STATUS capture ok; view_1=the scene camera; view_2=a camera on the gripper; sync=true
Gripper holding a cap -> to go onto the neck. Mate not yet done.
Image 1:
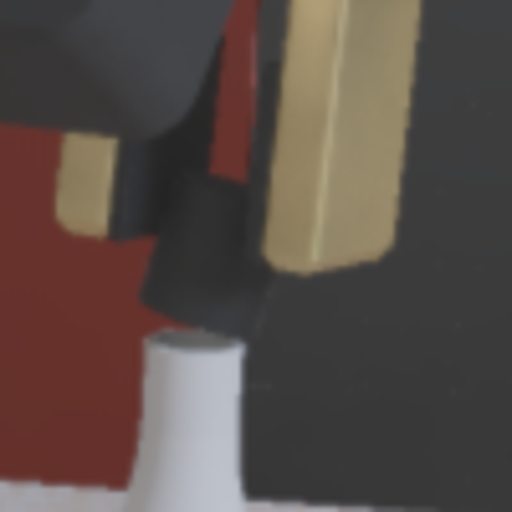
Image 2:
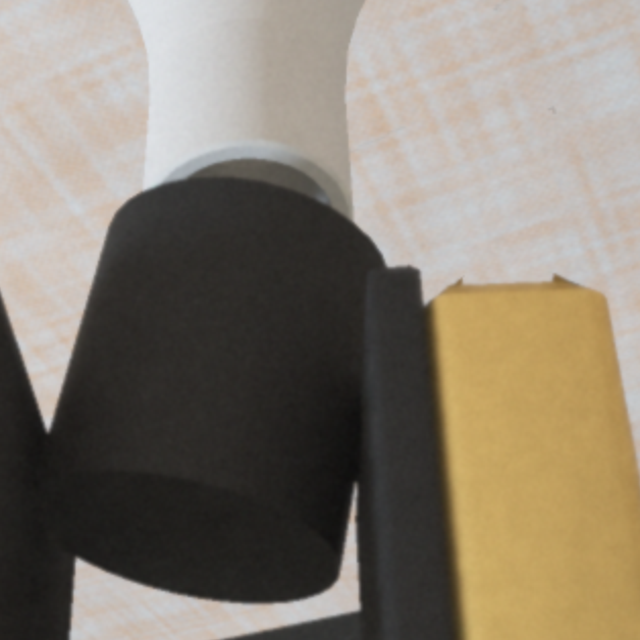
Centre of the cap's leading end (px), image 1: (196, 317)
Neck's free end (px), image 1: (194, 341)
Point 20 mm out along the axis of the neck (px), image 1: (204, 183)
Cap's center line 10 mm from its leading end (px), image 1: (221, 241)
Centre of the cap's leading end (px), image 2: (246, 263)
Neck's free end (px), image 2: (246, 224)
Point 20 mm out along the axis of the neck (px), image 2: (246, 524)
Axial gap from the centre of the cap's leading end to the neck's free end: 3 mm
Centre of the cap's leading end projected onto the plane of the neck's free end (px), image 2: (246, 224)
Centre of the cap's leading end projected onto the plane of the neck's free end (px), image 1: (194, 341)
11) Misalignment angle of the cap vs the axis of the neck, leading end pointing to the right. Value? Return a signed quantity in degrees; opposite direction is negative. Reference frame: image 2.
+10.8
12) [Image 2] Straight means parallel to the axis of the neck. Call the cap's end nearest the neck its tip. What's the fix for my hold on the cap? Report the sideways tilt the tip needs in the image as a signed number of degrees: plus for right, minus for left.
-10.8°
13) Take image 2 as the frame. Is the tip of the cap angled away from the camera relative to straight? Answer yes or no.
no
